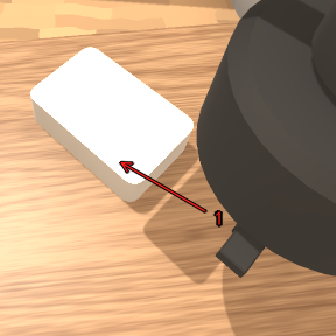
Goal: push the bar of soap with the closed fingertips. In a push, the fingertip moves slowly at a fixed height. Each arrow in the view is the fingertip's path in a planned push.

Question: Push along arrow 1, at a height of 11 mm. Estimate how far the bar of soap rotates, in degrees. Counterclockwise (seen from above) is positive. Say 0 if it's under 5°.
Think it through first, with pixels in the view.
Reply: The push goes from (205, 211) to (121, 162).
In the view, it goes mostly left.
The center of mass is at (108, 119).
The push's line passes below the center of mass.
Pushing left, below the center of mass, turns it clockwise.
Answer: -9
